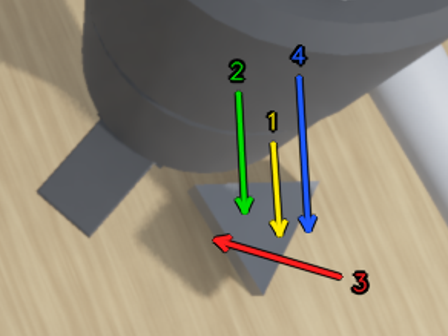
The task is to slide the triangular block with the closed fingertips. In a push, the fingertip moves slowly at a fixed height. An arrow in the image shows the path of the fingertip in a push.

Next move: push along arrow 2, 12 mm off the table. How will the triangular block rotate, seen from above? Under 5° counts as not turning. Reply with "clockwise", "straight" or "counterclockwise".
counterclockwise
